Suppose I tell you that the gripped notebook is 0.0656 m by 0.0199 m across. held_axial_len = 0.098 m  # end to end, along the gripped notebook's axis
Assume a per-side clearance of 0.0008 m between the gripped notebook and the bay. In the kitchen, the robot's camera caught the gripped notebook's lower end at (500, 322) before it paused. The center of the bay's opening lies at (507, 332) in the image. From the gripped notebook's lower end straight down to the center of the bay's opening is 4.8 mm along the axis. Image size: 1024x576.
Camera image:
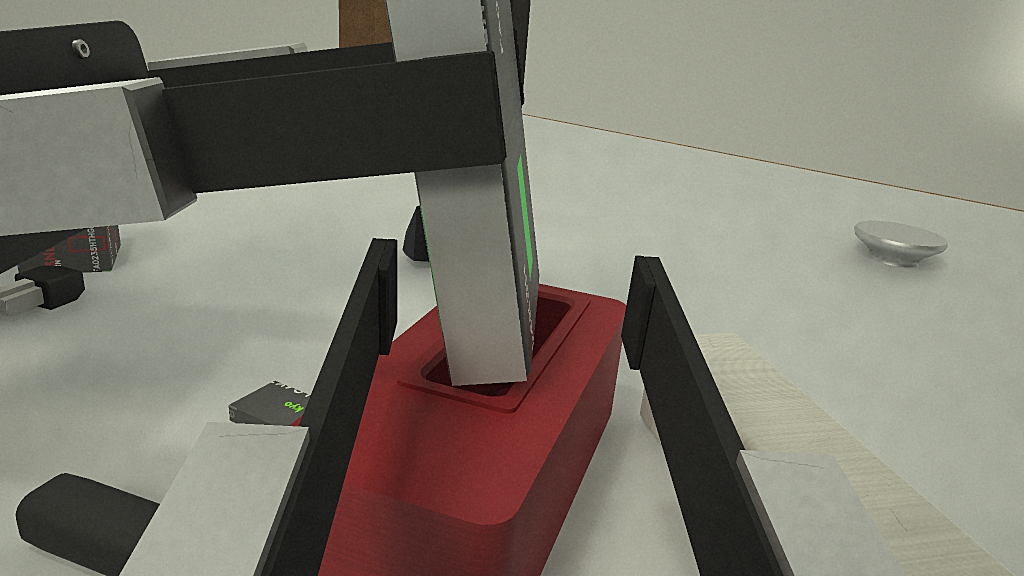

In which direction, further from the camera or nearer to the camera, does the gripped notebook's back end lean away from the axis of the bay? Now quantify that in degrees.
Nearer, 1.2°
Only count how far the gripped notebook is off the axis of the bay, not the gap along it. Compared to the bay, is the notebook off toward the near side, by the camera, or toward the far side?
Toward the near side, 3.3 mm.
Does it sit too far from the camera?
No.
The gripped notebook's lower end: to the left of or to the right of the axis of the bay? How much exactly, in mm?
Left, 2.1 mm
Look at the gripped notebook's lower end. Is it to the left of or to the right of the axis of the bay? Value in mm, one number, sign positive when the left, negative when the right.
2.1
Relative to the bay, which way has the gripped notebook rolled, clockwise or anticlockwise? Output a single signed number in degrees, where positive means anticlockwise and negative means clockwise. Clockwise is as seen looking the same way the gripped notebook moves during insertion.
15.8
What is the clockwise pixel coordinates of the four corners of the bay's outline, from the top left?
(420, 375), (511, 287), (574, 300), (501, 396)
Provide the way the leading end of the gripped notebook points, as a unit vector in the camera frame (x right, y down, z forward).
[0.11, 0.91, 0.39]
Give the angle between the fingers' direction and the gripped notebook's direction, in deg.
90.0°
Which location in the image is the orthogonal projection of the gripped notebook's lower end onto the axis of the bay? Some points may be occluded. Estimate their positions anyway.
(508, 317)
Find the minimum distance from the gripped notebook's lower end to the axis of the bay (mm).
3.9 mm
